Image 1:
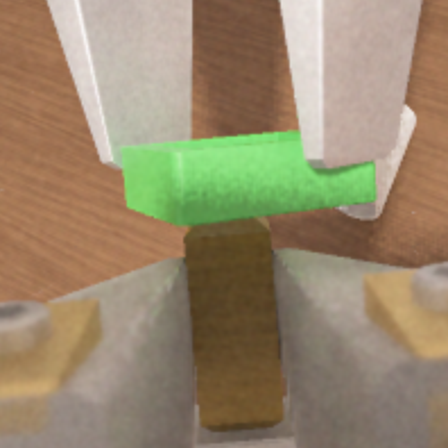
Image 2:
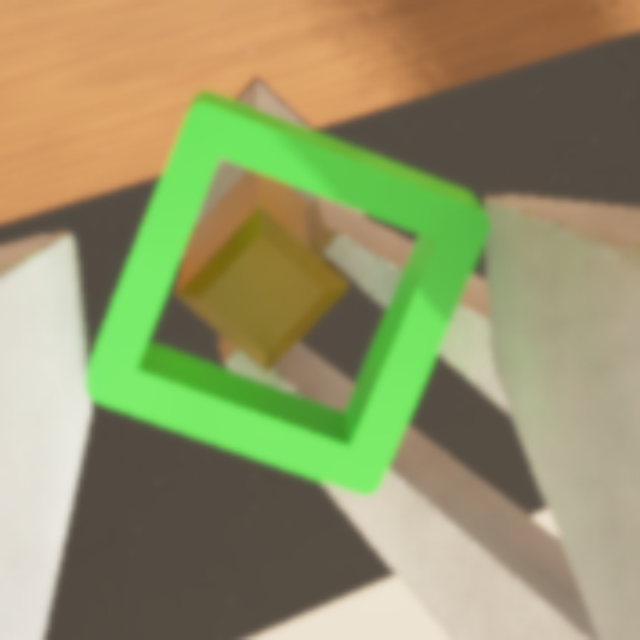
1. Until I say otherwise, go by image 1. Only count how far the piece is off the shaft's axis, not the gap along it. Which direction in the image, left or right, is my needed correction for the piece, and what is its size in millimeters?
Left, 3 mm
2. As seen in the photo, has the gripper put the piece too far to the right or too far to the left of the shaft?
It has put it too far to the right.
